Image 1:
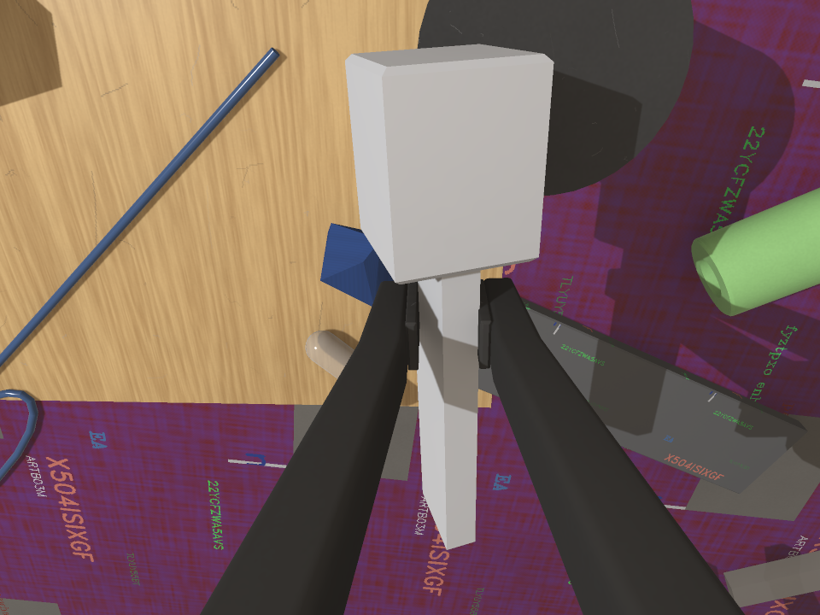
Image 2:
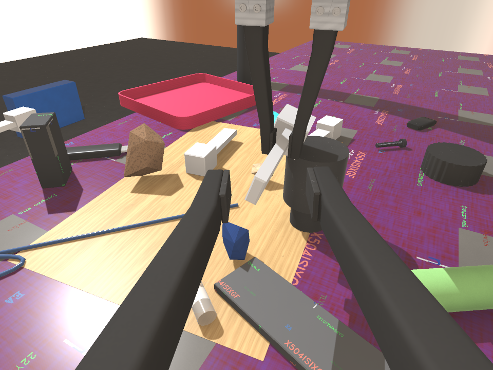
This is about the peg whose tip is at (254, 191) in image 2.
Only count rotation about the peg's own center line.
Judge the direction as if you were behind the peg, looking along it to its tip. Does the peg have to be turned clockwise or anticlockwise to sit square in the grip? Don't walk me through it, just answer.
clockwise

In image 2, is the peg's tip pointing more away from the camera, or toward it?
toward

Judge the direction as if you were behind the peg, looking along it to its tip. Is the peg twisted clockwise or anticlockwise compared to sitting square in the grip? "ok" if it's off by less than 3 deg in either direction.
anticlockwise
